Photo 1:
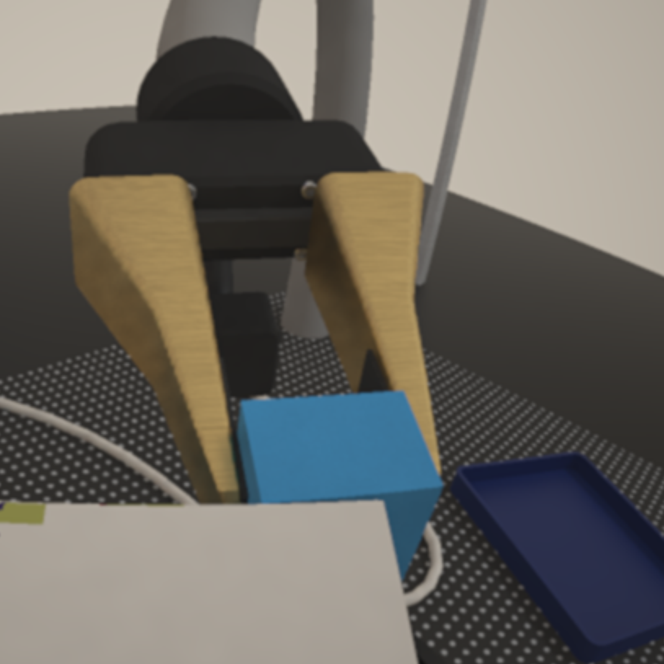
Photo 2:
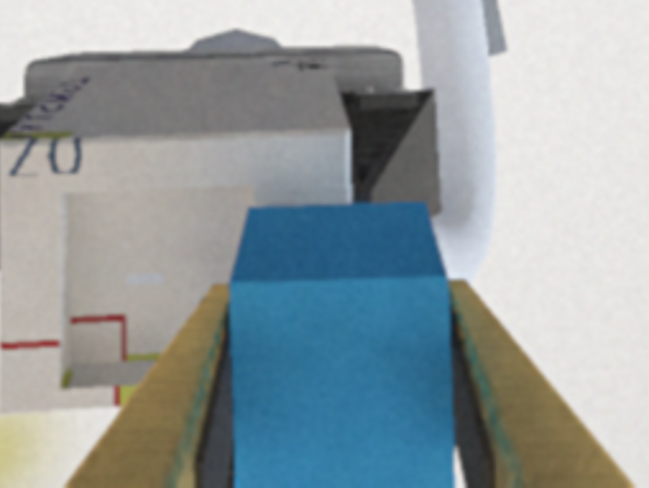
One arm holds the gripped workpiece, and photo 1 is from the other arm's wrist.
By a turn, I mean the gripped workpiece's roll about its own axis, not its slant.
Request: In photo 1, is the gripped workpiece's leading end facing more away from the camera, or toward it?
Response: toward

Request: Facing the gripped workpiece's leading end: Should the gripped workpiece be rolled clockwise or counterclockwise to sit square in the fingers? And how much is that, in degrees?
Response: counterclockwise, 1°

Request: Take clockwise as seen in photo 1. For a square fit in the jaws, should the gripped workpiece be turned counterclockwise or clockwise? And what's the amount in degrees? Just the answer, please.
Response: counterclockwise, 1°

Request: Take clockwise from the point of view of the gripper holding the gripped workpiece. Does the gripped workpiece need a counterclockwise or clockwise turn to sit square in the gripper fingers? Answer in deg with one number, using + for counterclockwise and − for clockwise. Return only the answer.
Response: -1
